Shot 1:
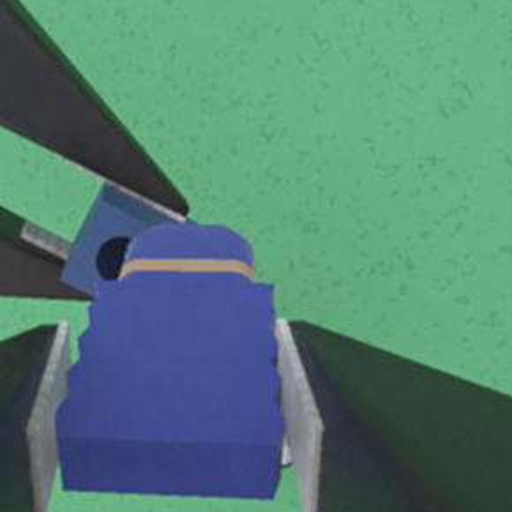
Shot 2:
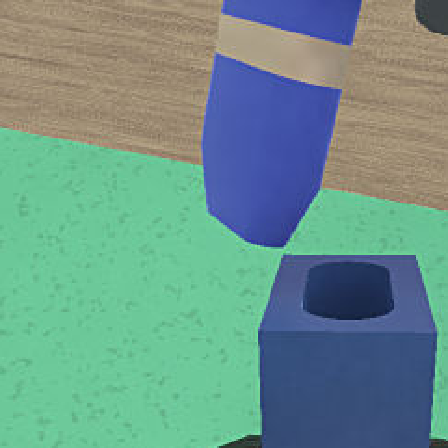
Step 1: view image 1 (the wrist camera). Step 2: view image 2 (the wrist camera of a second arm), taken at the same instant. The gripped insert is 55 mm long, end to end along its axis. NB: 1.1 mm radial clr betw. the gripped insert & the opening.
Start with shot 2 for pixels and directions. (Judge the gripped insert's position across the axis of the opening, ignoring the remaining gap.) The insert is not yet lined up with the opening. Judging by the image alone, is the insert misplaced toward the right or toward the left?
Toward the left

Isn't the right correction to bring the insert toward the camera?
Yes

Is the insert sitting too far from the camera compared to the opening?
Yes

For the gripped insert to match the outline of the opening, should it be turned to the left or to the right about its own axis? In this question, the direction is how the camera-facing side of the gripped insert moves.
left

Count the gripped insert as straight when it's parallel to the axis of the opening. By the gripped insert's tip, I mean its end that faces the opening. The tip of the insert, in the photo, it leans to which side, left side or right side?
left

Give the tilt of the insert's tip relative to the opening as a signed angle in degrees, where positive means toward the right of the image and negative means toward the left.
-13°
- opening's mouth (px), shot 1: [154, 279]
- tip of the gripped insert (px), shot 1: [192, 236]
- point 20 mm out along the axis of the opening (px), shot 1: [157, 318]
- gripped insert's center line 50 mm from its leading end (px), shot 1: [169, 435]
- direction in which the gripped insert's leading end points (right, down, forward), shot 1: [0.10, -0.53, 0.84]
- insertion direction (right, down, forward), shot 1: [0.00, -0.35, 0.94]
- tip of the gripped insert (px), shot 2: [245, 227]
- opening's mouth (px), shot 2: [348, 287]
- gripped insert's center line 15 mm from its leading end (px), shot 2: [275, 65]
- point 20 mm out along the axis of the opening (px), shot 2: [352, 69]
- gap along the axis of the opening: 5.7 mm
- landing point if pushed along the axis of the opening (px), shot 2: [247, 284]
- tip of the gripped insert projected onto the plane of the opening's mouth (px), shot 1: [190, 228]

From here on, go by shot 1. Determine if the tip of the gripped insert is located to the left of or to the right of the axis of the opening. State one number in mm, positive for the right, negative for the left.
5.7
